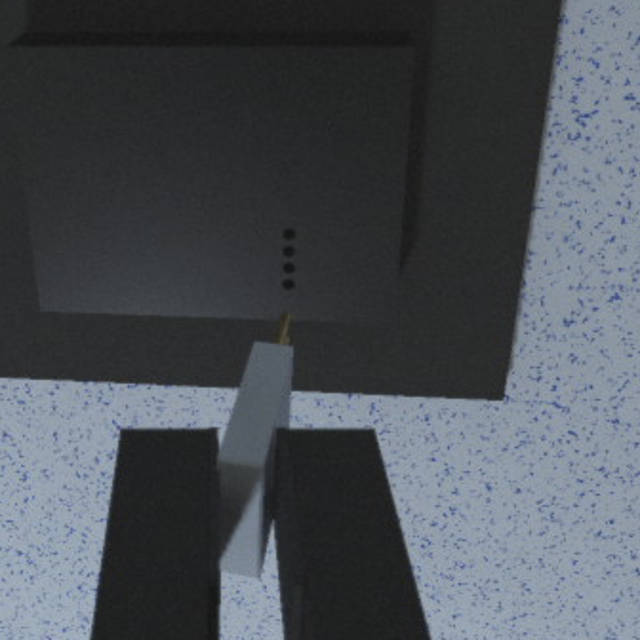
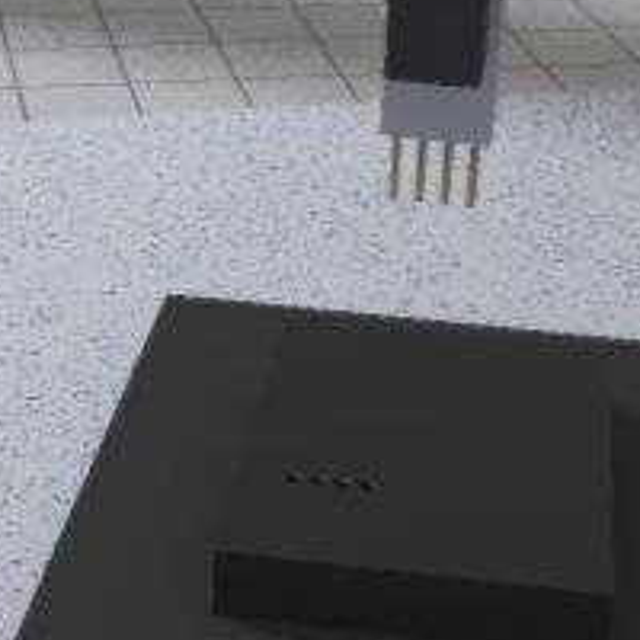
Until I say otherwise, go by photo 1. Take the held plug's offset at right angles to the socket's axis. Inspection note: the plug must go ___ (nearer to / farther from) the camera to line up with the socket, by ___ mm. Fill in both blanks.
Farther from, 11.6 mm
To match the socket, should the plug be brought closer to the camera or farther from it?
Farther
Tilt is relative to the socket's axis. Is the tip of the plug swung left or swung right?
It's swung right.
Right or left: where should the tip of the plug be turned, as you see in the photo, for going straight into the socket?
left
